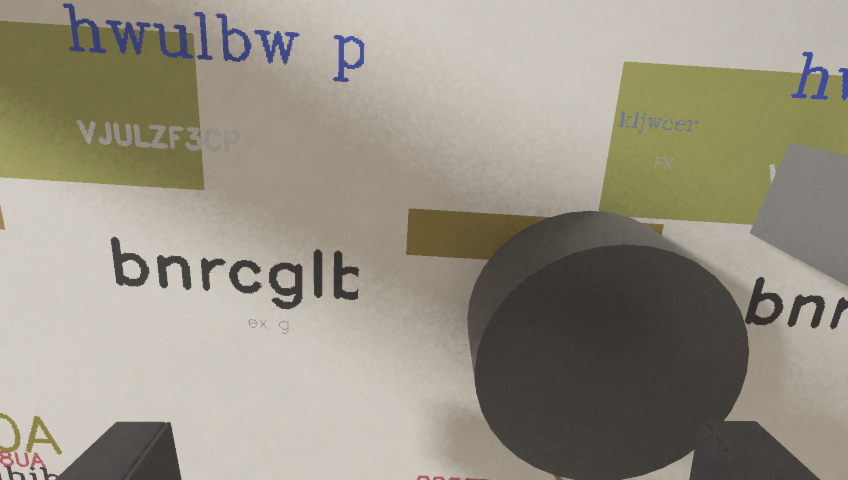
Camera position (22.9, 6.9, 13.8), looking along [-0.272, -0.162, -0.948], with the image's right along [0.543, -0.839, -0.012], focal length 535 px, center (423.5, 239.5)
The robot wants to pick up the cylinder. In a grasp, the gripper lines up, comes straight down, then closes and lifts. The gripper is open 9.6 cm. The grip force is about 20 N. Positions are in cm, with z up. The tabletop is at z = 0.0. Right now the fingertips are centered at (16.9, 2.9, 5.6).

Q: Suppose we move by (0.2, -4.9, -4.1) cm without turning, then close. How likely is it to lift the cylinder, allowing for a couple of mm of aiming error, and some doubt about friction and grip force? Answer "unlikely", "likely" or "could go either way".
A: could go either way

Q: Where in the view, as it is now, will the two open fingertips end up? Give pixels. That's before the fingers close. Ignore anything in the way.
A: (412, 434) and (764, 434)

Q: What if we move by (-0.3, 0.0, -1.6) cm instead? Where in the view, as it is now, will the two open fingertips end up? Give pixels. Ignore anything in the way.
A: (207, 421) and (647, 421)

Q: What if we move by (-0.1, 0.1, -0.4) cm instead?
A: (184, 454) and (678, 454)
